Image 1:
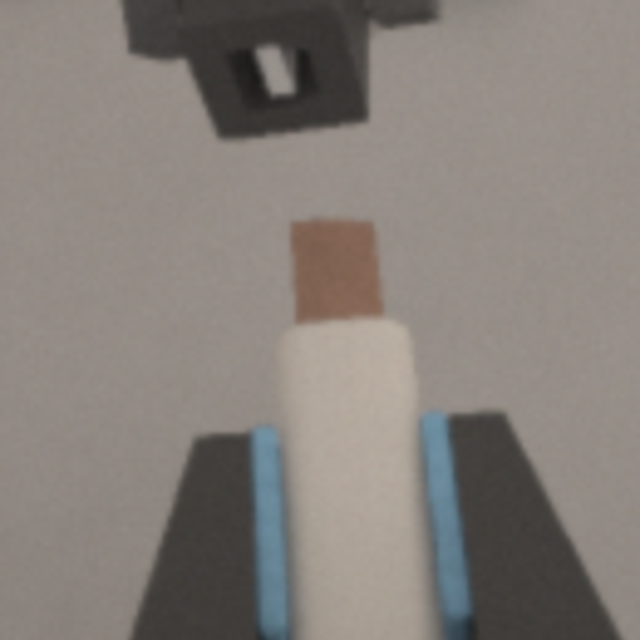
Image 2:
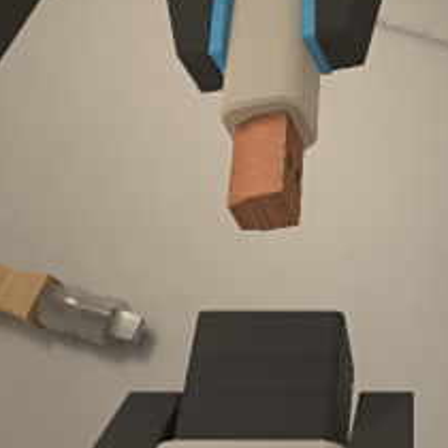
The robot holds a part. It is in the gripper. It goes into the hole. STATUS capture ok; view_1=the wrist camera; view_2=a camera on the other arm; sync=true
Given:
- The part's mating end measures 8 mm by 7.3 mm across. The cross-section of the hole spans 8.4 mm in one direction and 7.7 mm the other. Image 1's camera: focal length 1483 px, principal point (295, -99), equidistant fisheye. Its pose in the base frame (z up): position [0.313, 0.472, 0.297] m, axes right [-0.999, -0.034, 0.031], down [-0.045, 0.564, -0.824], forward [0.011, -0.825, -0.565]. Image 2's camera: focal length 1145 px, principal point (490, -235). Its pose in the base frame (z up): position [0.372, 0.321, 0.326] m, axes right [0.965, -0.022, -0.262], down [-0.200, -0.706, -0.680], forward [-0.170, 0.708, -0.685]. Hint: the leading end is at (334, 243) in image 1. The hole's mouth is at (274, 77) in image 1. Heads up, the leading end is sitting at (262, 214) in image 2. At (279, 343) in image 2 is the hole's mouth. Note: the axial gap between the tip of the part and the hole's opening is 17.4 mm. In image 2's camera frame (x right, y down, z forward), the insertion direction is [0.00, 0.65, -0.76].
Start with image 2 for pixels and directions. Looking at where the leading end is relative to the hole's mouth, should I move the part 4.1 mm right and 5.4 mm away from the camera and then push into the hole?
Not yet. That move goes the wrong way. Tilt the part's back end 4 deg right and 3 deg towards the camera, pivoting on its leading end. Twist it 10 deg counterclockwise, as seen from its back end. Move the part 4.1 mm right and 5.4 mm towards the camera. Then push it straight in.
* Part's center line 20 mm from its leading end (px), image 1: (350, 439)
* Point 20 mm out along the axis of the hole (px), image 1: (264, 243)
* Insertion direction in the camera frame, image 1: [0.04, -0.63, 0.78]
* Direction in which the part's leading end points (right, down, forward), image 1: [-0.05, -0.64, 0.76]
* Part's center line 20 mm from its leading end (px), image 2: (273, 80)
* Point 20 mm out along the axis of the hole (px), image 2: (302, 175)
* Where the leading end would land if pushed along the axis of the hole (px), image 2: (238, 361)
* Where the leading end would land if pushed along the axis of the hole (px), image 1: (337, 101)
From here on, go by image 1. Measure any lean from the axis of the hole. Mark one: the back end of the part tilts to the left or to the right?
right
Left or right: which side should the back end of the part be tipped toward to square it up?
Left
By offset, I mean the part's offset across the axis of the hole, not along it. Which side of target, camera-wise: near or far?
Far.
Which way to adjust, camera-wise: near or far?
Near.
